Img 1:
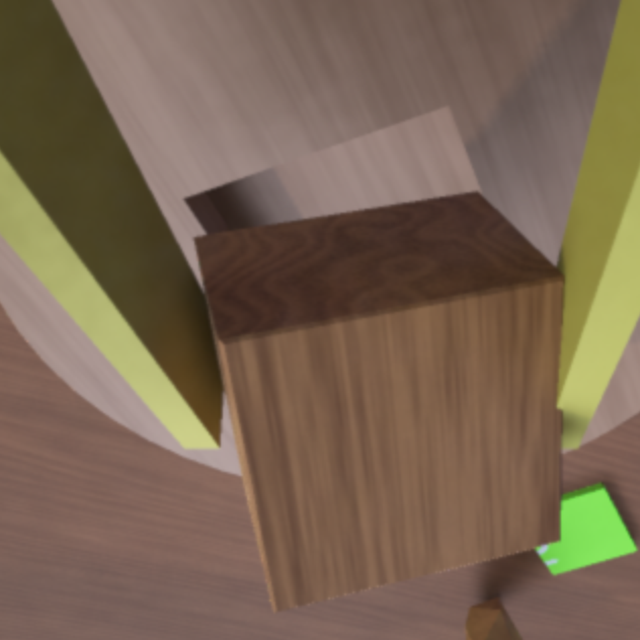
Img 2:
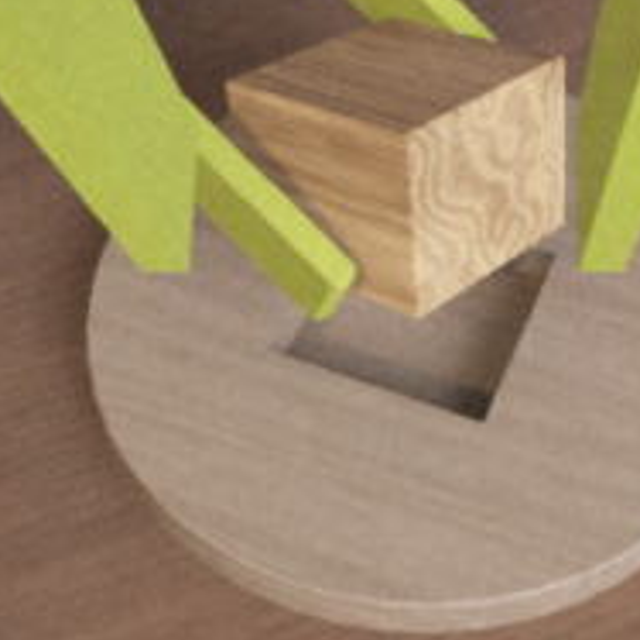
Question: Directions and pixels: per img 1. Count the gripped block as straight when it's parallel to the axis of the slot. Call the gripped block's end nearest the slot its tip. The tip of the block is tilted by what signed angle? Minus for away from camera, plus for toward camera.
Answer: -17.3°

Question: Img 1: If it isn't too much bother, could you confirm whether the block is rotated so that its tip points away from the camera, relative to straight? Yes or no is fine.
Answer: Yes

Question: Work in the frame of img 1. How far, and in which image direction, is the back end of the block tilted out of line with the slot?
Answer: 12.3° to the right

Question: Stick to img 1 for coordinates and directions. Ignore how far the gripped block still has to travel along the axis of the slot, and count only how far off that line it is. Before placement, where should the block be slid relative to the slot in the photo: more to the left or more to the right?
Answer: It should be slid more to the right.

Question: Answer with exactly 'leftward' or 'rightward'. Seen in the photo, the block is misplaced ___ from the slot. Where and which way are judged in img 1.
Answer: leftward

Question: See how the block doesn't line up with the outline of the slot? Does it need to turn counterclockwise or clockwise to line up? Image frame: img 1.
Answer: counterclockwise

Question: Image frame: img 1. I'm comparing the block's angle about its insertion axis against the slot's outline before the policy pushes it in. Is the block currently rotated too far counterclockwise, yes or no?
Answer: No.
